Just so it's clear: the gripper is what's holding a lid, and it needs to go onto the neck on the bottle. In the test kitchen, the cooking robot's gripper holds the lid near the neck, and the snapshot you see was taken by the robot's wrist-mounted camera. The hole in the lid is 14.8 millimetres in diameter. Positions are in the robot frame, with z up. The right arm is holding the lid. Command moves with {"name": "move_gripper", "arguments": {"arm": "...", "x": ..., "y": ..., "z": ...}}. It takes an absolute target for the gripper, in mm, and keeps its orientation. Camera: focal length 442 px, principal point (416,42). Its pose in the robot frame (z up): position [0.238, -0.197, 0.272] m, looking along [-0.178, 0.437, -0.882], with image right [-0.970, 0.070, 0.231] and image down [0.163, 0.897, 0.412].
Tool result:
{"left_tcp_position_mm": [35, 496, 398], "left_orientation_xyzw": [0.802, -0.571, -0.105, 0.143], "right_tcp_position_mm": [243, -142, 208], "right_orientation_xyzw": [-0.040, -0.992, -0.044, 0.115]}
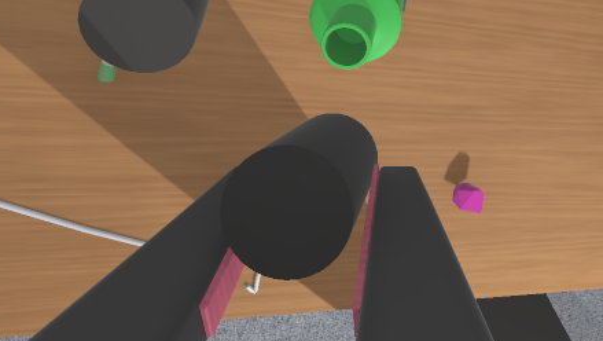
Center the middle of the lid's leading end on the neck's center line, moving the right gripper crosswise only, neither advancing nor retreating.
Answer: {"name": "move_gripper", "arguments": {"arm": "right", "x": 246, "y": -146, "z": 207}}
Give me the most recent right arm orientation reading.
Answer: [-0.040, -0.992, -0.044, 0.115]
